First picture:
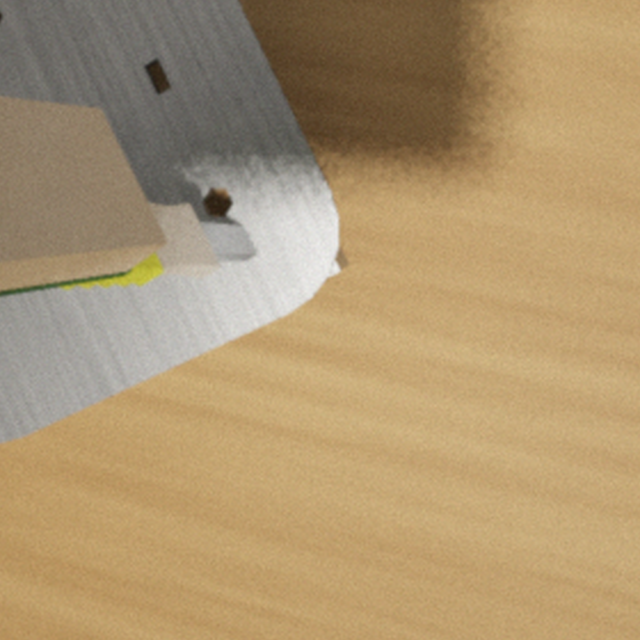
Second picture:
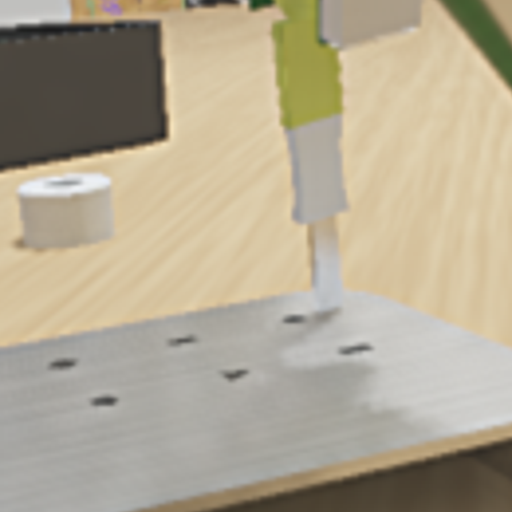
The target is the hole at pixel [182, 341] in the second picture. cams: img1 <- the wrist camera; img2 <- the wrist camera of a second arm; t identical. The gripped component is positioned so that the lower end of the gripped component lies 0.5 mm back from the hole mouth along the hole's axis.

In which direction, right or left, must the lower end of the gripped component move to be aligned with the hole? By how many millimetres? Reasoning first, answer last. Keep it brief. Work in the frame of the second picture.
Tip at (328, 307), hole at (182, 341)
Gap along the axis ≈ 0.5 mm
Pushed straight in, it lands at (328, 310)
Its miss has a component of 148.0 px right
Scale that way ≈ 6.85 px/mm
Offset = 148.0 / 6.85 = 21.6 mm
=> Left, 21.6 mm
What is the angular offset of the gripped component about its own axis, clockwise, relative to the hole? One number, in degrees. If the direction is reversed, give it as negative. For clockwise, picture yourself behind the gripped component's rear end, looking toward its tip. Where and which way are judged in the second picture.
-4
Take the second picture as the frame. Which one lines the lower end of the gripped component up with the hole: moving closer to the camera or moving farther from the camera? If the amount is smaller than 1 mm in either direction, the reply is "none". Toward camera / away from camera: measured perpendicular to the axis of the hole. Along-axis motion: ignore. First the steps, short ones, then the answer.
The second picture: tip at (328, 307), hole at (182, 341)
The first picture: tip at (245, 243), hole at (157, 76)
Let g be the gap along the axis, d the offset away from the second picture's camera, and s the offset to the right in the second picture
s ≈ 21.6 mm
In the second picture it looks 3.4 mm out along the axis: 0.95 g + 0.3 d - 0.02 s = 3.4
In the first picture it looks -18.3 mm out along the axis: 0.34 g - 0.85 d - 0.41 s = -18.3
Solving: g = 0.5 mm, d = 11.3 mm
=> Closer
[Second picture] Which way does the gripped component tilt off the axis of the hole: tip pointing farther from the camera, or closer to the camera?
Farther
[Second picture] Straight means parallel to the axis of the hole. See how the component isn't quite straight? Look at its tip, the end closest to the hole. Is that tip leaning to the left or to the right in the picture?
Right
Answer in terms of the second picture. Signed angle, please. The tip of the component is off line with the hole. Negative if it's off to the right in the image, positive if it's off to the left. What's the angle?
-4°
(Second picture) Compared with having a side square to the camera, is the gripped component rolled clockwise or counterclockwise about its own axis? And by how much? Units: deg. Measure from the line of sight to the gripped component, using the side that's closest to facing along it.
Can't tell exactly from this view: somewhere between 23° clockwise and 45° counterclockwise. I'd look again from closer, or from another side.
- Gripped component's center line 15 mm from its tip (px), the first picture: (194, 241)
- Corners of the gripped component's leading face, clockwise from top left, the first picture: (232, 233), (244, 226), (258, 254), (246, 261)
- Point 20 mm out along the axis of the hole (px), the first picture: (98, 49)
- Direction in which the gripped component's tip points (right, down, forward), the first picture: [0.37, 0.04, 0.93]
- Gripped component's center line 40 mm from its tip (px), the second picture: (305, 37)
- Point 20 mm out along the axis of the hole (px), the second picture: (172, 202)
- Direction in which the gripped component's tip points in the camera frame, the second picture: [0.17, 0.85, 0.50]
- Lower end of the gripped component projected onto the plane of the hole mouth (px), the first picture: (246, 243)
